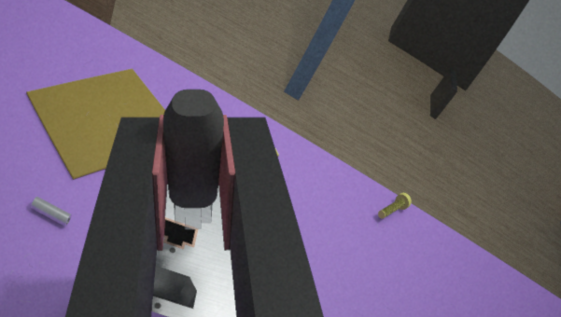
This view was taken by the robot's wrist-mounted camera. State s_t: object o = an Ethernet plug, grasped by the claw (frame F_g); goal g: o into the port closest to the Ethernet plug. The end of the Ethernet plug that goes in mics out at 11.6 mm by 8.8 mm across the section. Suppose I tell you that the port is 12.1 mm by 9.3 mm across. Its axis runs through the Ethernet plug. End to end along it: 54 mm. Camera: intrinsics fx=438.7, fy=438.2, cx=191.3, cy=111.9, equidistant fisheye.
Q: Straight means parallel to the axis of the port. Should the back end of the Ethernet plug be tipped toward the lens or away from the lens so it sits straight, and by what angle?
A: Away from the lens, 17°
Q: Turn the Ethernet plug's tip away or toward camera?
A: toward
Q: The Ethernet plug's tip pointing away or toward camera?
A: away
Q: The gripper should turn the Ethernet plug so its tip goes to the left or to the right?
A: So the tip goes to the left.
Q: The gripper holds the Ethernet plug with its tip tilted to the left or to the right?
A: The tip is tilted to the right.
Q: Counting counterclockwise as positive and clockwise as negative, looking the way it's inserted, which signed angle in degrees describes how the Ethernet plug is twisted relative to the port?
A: 12°
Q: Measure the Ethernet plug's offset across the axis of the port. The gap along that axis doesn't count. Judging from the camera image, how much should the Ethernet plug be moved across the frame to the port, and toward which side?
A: 2 mm toward the left
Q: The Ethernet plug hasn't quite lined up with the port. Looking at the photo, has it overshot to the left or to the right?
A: It has overshot to the right.
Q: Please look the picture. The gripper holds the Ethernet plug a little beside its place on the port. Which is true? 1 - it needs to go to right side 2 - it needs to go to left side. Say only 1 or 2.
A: 2
